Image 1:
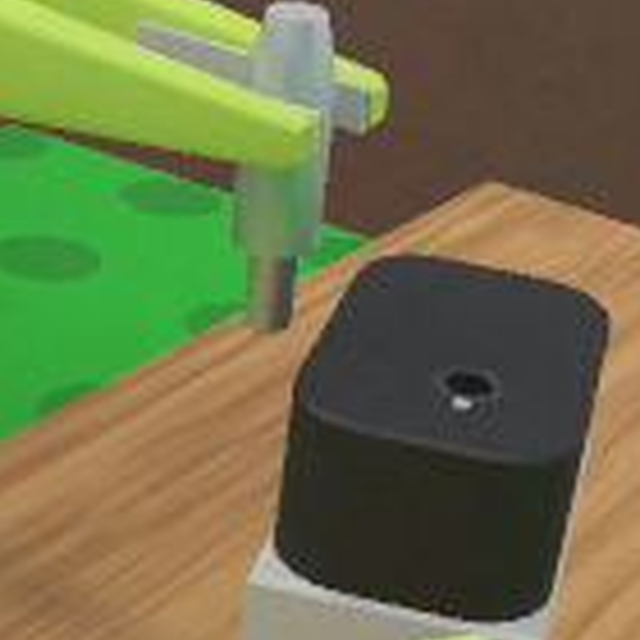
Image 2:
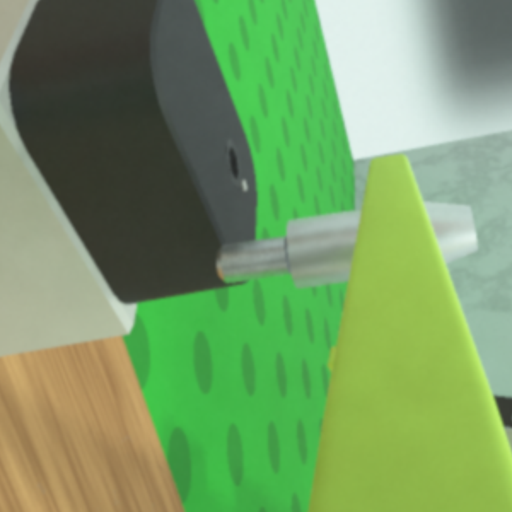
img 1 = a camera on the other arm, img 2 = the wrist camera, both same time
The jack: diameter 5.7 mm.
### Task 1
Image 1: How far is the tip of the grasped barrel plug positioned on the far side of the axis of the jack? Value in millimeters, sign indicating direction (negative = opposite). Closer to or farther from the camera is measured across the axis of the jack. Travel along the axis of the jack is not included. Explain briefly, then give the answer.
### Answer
Image 1: tip at x=266, y=327, jack at x=469, y=384
Image 2: tip at x=220, y=264, jack at x=233, y=163
Let g be the gap along the axis, d the offset away from image 1's camera, and s the offset to the right in image 1
s ≈ -23.7 mm
In image 1 it looks 2.4 mm out along the axis: 0.9 g + 0.43 d + 0.03 s = 2.4
In image 2 it looks -4.4 mm out along the axis: 0.97 g - 0.18 d + 0.15 s = -4.4
Solving: g = 0.3 mm, d = 6.5 mm
Answer: 6.5
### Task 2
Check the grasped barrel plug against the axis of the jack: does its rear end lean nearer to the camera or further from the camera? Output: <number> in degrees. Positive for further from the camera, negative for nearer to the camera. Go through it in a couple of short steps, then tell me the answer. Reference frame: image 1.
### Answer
Tip at x=266, y=327
30 mm back along its center line: x=291, y=77
If it were straight, that would be at x=296, y=75
The difference has a component of 3.2 px nearer to the camera
At about 2.83 px/mm, that's 3.2 / 2.83 = 1.1 mm
Its rear end leans asin(1.1 / 30) = 2° that way, so its tip points further from the camera
Answer: -2
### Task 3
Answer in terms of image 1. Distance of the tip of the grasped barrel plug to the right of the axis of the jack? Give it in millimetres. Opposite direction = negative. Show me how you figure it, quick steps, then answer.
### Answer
Tip at x=266, y=327, jack at x=469, y=384
Gap along the axis ≈ 0.2 mm
Pushed straight in, it lands at x=266, y=329
Its miss has a component of 208.9 px to the left
Scale that way ≈ 8.83 px/mm
Offset = 208.9 / 8.83 = 23.7 mm
Answer: -23.7
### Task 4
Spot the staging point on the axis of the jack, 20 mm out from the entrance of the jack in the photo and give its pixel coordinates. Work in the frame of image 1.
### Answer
x=499, y=218
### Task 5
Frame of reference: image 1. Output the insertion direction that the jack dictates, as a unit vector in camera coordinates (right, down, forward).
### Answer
[-0.13, 0.88, 0.46]
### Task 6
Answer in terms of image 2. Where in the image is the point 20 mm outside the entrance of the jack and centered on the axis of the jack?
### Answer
x=347, y=141
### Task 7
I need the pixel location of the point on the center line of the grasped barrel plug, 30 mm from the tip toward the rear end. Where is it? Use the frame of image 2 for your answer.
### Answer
x=423, y=235
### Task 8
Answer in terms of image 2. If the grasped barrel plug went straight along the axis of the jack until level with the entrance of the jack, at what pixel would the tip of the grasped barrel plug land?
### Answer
x=218, y=264
